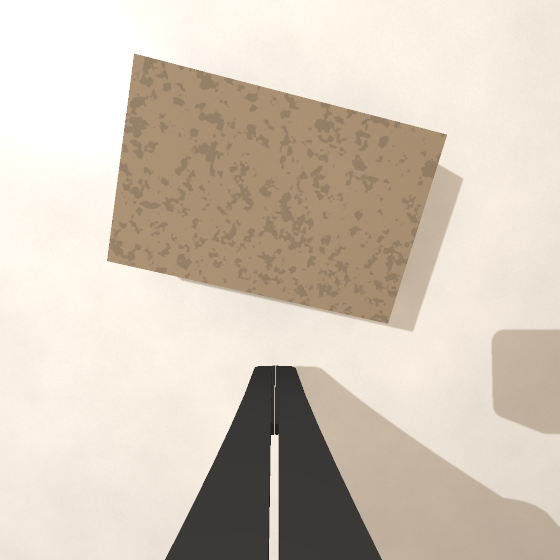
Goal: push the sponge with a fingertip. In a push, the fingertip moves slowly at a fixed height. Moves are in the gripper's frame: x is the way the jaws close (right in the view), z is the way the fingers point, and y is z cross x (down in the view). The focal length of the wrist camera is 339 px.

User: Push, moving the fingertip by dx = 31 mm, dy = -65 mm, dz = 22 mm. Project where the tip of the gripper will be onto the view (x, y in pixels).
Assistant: (361, 194)

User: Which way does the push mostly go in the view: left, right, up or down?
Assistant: up

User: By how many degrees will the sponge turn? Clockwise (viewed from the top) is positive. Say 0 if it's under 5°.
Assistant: -37
